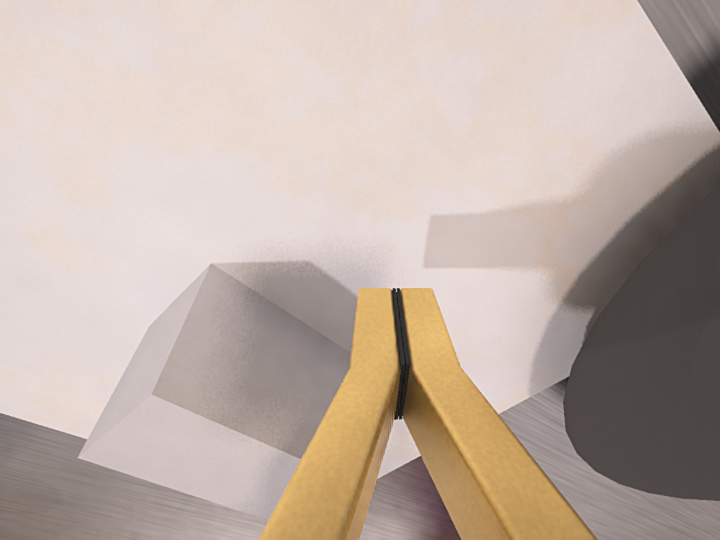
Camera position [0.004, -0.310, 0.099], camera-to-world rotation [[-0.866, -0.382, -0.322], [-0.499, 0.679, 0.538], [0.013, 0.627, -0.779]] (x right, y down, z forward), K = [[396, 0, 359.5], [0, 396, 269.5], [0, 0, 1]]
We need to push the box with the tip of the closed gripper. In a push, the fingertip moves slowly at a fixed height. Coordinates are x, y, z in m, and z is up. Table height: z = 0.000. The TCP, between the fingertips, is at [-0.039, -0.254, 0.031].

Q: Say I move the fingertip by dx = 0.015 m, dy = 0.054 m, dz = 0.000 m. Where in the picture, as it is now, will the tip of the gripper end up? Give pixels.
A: [255, 407]

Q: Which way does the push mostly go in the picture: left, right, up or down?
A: left

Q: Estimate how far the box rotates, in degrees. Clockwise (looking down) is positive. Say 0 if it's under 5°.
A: 0

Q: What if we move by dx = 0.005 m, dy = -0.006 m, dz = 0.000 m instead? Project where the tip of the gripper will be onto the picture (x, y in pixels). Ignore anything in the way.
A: [391, 293]

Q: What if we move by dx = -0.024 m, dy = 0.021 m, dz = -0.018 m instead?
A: [415, 341]

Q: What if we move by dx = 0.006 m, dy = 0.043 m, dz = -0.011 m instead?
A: [300, 367]

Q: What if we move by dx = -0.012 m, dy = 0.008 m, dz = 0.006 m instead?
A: [418, 368]

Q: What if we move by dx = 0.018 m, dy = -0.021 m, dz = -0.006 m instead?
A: [374, 208]
